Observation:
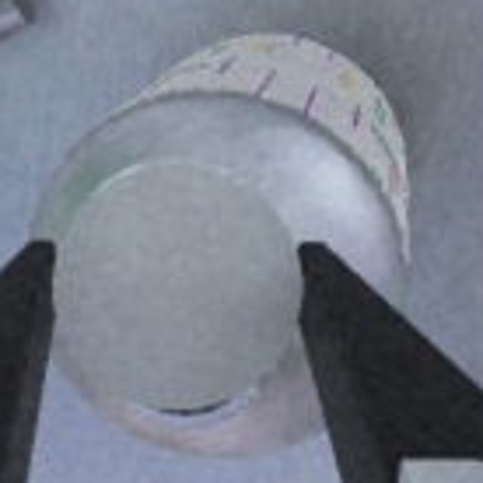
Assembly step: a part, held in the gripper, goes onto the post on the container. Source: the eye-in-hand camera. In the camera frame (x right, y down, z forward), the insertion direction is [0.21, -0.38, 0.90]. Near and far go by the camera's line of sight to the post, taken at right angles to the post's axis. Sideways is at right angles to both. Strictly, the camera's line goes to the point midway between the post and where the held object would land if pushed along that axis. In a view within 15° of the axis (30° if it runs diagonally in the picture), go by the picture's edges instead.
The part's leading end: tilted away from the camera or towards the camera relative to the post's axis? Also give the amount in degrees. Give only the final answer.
away, 16°
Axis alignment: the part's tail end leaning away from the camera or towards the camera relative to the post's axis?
towards
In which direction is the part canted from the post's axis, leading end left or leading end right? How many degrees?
left, 7°
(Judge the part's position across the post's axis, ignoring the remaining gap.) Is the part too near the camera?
Yes
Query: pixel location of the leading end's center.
[173, 269]
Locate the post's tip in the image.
[178, 350]
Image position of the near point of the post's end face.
[217, 281]
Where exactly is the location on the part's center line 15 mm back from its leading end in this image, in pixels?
[177, 290]
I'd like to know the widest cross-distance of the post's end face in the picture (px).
171 px
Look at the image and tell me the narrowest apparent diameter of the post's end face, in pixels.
153 px
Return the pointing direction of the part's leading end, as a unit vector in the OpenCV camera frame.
[-0.02, -0.21, 0.98]
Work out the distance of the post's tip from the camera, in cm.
13.4 cm
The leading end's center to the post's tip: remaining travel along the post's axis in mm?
4.0 mm
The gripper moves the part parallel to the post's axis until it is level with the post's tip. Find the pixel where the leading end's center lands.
[180, 258]
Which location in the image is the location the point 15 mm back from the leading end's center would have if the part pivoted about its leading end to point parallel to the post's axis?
[146, 314]
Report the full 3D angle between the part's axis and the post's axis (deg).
17°
